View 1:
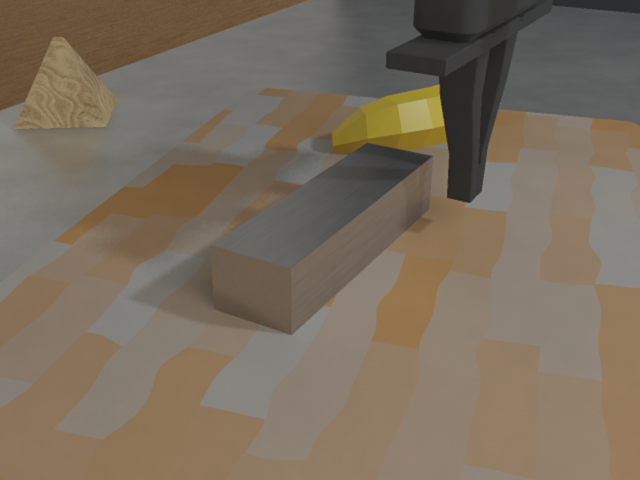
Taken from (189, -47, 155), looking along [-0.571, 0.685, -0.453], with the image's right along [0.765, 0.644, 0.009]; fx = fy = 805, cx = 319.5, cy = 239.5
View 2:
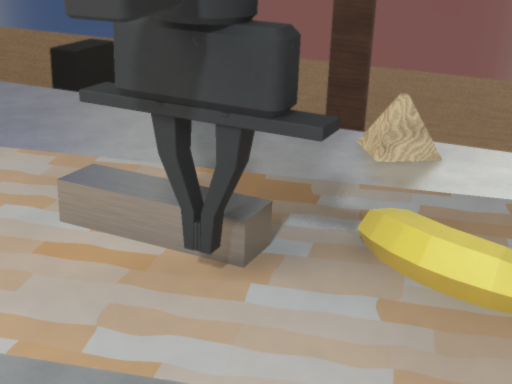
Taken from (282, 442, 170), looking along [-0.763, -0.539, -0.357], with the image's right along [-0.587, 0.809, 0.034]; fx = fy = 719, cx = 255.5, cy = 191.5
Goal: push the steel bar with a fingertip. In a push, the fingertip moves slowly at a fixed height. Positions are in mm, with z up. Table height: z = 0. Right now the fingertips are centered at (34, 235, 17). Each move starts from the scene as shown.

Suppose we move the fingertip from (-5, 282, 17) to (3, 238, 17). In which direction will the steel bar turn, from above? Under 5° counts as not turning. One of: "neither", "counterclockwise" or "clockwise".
neither

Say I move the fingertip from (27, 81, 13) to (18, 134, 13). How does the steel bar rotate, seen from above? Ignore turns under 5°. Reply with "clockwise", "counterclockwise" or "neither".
neither

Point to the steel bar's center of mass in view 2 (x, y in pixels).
(162, 211)

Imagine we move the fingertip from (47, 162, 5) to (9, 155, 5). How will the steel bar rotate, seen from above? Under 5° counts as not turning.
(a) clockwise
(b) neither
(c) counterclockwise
a

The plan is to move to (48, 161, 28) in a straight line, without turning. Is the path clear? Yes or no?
Yes

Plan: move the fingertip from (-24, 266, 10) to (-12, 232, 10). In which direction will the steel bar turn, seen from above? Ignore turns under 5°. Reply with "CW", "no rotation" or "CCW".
no rotation

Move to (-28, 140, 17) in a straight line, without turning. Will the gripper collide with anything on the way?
Yes.

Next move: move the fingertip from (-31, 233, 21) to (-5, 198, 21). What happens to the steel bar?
It slides, and turns clockwise by about 10° (seen from above).

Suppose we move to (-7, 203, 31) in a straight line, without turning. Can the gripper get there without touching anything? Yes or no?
No

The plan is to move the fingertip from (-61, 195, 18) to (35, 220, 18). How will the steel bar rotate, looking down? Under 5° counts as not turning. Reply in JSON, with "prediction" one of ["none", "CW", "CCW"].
{"prediction": "CW"}

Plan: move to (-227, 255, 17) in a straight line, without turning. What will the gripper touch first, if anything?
The steel bar

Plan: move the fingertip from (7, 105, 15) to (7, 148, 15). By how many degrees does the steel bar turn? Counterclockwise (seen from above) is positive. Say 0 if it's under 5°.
0
